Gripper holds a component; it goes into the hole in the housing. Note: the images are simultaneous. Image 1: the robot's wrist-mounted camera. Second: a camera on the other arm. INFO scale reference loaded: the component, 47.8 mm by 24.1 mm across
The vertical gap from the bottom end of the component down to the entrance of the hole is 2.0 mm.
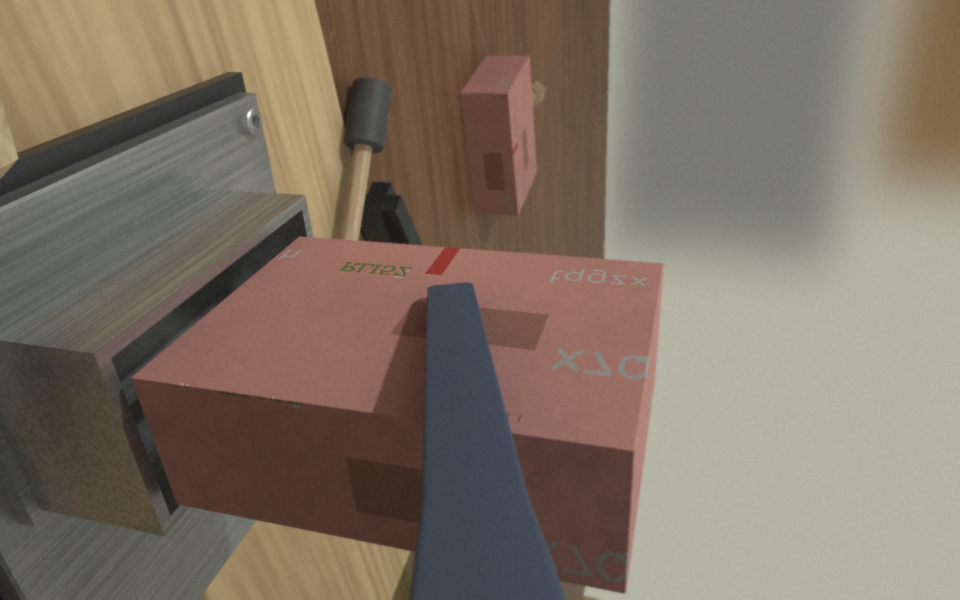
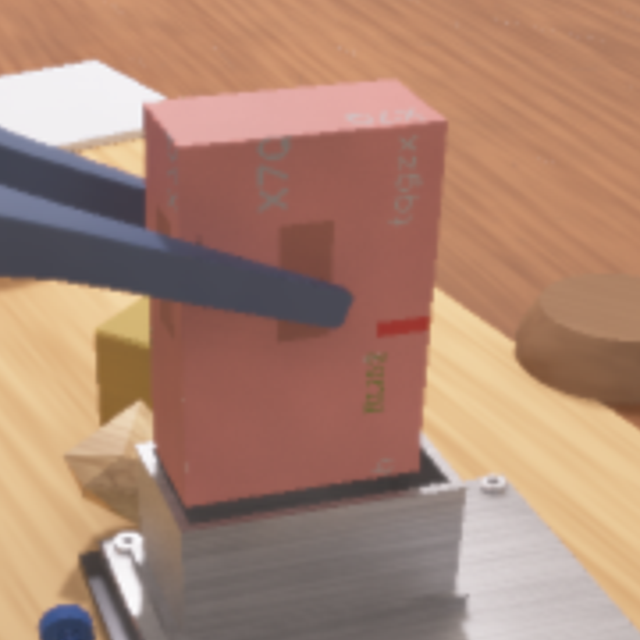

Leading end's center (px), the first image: (244, 355)
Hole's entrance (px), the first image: (243, 344)
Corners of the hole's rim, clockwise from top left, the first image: (111, 358), (302, 209), (326, 336), (170, 515)
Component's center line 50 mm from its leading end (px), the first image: (522, 391)
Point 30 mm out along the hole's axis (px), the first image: (398, 364)
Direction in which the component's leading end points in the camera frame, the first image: [-0.96, -0.09, 0.27]
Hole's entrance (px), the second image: (298, 465)
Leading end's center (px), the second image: (284, 459)
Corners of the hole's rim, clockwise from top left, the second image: (150, 448), (395, 412), (451, 482), (189, 524)
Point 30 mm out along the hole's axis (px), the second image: (302, 327)
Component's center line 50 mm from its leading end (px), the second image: (290, 217)
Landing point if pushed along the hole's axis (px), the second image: (284, 467)
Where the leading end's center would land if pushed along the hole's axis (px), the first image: (234, 354)

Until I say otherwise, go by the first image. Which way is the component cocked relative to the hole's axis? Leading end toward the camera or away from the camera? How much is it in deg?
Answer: 0°

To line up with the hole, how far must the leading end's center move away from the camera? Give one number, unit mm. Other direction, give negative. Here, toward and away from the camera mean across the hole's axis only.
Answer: 2.4

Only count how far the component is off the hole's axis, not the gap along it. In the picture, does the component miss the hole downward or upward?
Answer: It misses downward in the picture.

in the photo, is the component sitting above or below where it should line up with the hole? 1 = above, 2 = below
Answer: 2
